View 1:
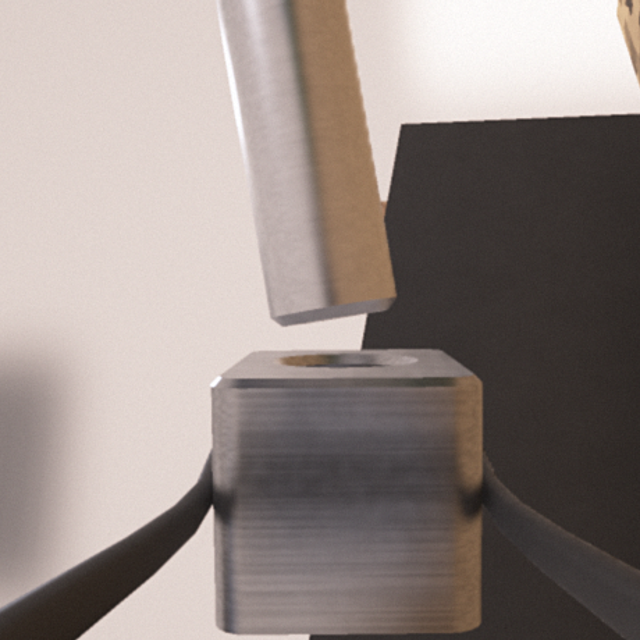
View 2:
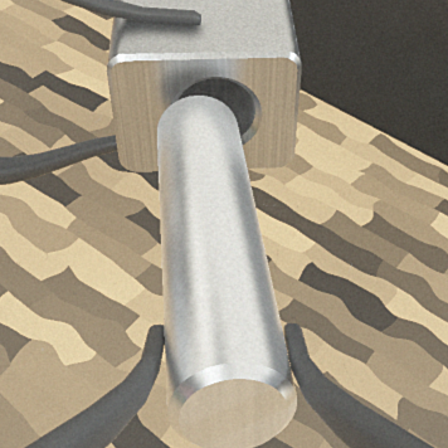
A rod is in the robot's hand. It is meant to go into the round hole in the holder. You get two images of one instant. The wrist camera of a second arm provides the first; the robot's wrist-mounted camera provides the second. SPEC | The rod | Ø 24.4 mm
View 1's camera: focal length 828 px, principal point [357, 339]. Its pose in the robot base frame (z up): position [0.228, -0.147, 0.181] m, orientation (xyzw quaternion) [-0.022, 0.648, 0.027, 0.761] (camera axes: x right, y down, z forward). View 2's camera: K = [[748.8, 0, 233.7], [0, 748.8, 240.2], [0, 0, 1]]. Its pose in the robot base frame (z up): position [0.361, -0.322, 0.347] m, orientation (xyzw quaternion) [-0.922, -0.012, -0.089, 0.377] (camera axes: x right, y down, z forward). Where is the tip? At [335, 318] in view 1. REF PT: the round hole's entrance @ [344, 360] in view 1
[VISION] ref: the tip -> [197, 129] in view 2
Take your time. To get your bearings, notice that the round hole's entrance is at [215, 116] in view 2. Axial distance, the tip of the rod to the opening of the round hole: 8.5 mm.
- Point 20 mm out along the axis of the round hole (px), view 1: [343, 258]
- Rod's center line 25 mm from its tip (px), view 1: [313, 188]
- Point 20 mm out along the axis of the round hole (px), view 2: [217, 157]
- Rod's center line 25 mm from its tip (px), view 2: [202, 173]
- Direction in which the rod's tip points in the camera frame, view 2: [-0.10, -0.60, 0.80]
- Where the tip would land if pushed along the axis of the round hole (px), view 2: [197, 112]
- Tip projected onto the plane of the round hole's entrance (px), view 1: [335, 362]

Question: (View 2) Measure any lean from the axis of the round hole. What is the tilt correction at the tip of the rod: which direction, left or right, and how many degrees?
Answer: Right, 3°

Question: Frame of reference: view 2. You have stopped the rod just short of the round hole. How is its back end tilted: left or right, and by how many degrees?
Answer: Right, 3°

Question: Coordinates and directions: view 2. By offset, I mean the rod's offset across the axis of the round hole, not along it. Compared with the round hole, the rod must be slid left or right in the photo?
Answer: Right

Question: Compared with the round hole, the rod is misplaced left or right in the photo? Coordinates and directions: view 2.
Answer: Left

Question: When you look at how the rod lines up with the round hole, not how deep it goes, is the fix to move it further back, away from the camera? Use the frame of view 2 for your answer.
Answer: Yes

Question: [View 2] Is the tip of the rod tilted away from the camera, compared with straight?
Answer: Yes

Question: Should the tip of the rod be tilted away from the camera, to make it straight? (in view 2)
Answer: No

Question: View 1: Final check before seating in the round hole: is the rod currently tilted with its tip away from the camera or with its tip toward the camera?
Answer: It is tilted with its tip 3° toward the camera.

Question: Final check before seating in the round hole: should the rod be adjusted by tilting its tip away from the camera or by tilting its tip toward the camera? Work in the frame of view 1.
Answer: It should be adjusted by tilting its tip 3° away from the camera.

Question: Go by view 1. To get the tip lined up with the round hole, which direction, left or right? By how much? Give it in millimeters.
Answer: 1.7 mm right

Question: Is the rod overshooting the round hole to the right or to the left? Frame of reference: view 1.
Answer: left
